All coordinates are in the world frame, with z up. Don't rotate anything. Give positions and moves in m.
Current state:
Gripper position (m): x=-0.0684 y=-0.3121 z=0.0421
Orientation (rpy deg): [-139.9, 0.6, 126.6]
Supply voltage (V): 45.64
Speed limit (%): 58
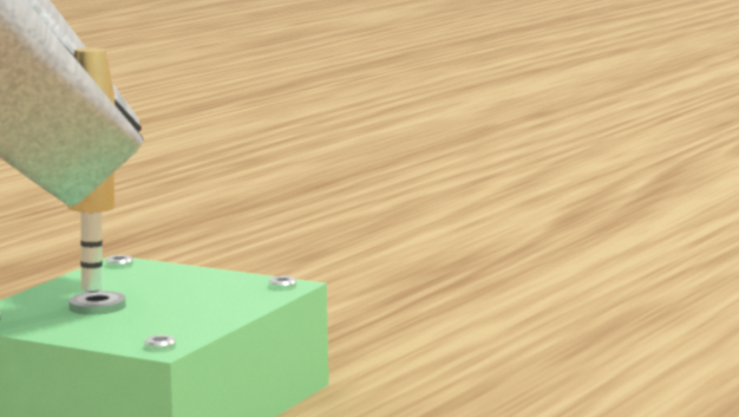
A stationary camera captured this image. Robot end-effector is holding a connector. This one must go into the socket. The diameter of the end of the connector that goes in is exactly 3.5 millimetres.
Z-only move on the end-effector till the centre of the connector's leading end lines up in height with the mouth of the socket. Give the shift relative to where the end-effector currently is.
x=0.0000 y=0.0000 z=-0.0013
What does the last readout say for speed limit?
58%
